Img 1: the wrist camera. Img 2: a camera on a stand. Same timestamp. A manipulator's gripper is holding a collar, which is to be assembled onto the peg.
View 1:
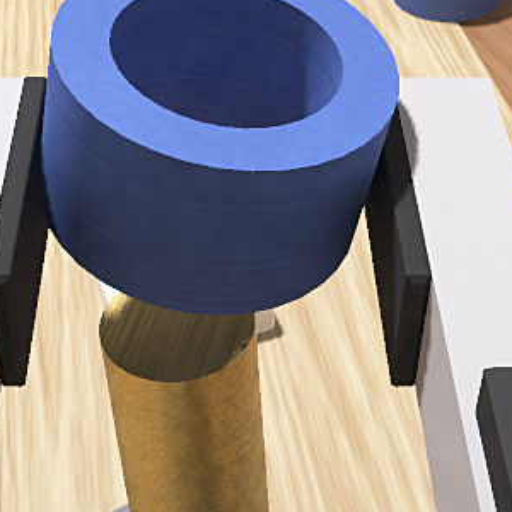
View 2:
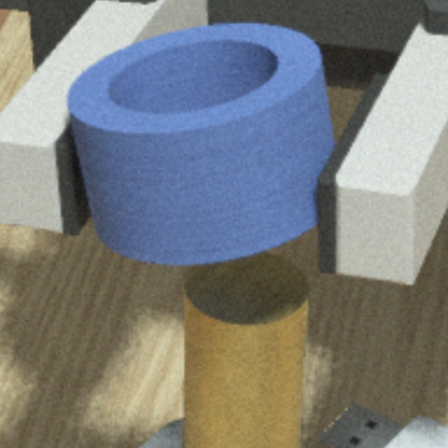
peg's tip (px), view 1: [176, 322]
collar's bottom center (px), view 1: [198, 193]
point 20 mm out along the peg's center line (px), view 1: [157, 163]
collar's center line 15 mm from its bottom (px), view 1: [223, 70]
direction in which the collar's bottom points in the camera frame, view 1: [-0.15, 0.77, 0.62]
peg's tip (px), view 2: [246, 286]
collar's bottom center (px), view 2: [217, 204]
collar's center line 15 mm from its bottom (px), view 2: [196, 92]
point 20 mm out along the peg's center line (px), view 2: [251, 155]
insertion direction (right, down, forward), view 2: [0.02, 0.81, 0.59]
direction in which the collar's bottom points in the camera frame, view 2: [0.19, 0.87, 0.45]
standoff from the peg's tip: 14.0 mm
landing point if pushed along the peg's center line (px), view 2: [215, 294]
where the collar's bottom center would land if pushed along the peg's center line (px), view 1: [209, 300]

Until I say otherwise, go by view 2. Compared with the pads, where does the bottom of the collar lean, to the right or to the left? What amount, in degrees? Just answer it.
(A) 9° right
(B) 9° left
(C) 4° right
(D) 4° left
A

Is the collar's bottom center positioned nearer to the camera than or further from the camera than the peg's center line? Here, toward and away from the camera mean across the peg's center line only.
nearer

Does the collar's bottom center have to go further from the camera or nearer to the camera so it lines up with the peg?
further

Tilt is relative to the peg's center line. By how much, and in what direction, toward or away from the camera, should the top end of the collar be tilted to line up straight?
8° toward the camera

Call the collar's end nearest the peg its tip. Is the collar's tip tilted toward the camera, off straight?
Yes.

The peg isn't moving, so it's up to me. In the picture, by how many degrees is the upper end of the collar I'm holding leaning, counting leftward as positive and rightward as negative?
11°

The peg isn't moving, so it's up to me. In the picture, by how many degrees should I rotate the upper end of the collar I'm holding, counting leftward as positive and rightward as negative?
-11°
